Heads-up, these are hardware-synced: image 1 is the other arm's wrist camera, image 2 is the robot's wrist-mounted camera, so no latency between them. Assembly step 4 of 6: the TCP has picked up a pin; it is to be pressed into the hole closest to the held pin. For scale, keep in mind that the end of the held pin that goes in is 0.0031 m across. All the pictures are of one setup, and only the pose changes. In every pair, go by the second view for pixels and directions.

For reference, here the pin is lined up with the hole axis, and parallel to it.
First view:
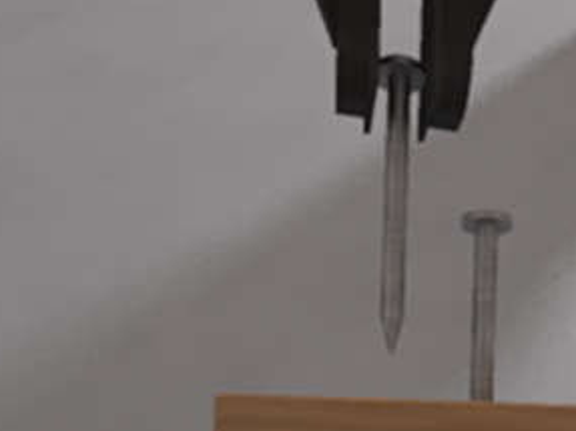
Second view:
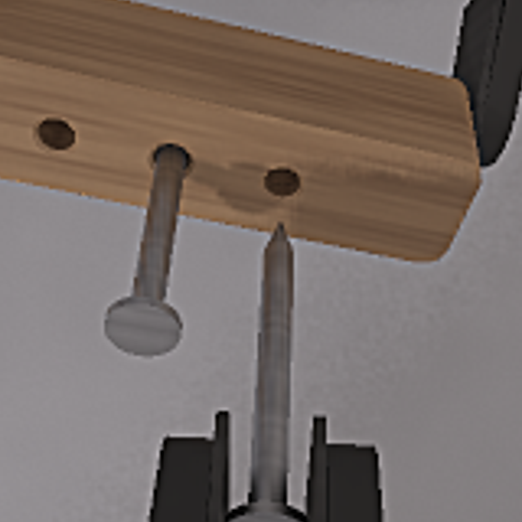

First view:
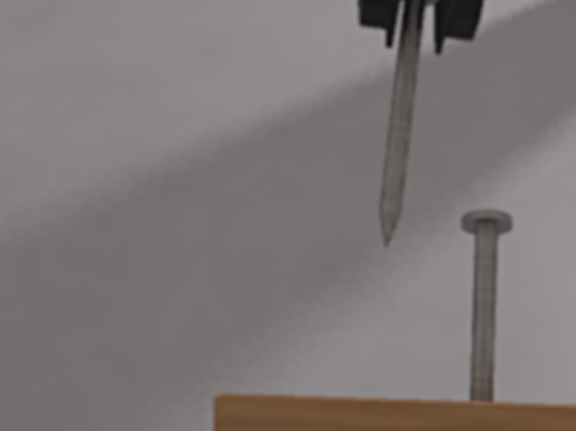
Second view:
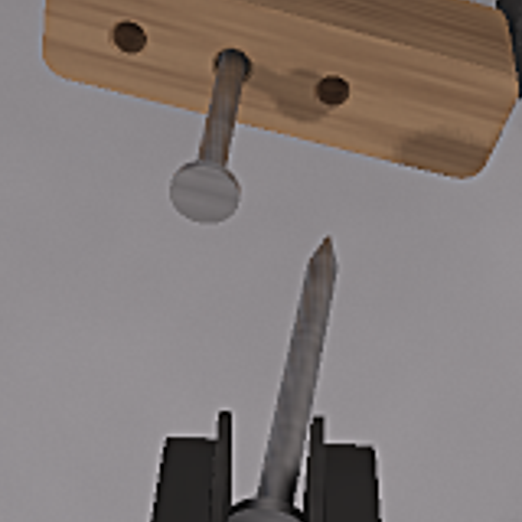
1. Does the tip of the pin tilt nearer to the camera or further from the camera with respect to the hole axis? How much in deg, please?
0°
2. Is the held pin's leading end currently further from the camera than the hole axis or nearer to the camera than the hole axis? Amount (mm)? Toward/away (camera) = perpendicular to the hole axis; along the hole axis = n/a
further, 4.0 mm

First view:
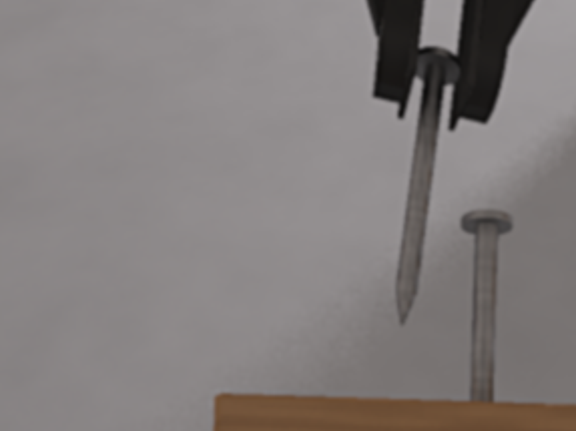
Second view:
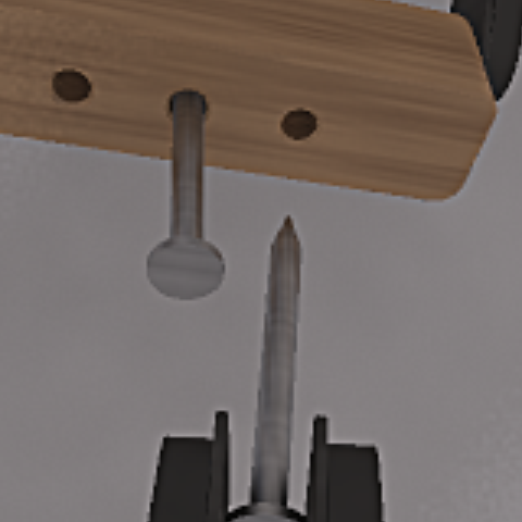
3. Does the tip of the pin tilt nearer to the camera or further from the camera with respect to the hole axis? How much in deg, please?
0°
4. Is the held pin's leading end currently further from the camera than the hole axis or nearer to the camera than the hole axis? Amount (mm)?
further, 3.0 mm

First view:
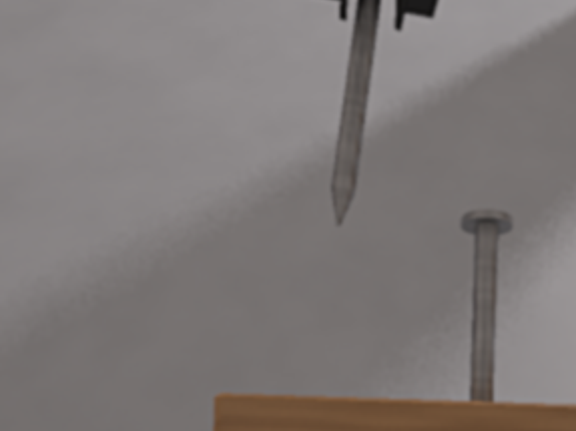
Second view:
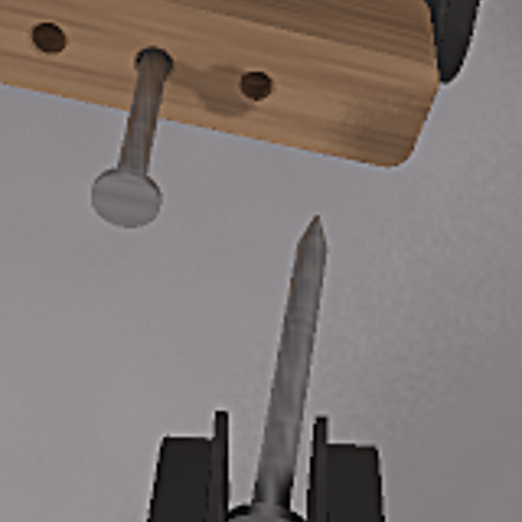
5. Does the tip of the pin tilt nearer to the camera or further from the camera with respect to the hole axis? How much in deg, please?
nearer, 3°
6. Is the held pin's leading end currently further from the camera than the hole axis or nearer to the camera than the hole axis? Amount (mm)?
further, 0.1 mm

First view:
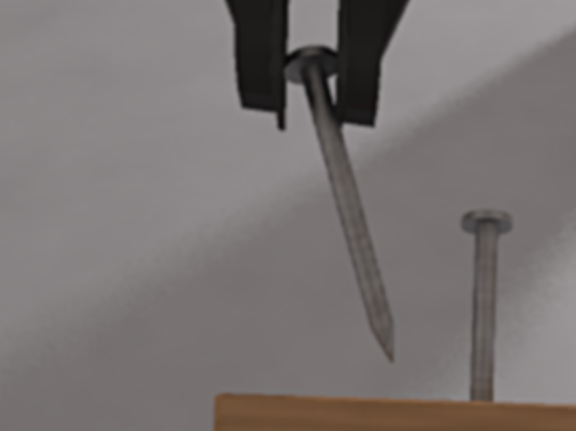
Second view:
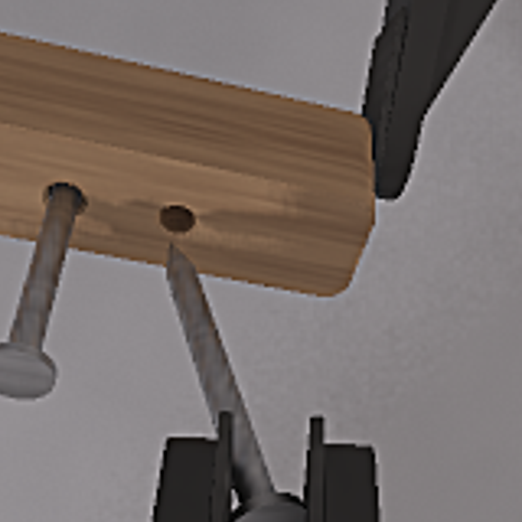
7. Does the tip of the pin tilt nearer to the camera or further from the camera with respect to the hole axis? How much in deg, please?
further, 7°
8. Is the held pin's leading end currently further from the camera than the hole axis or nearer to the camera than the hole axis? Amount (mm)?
nearer, 1.3 mm
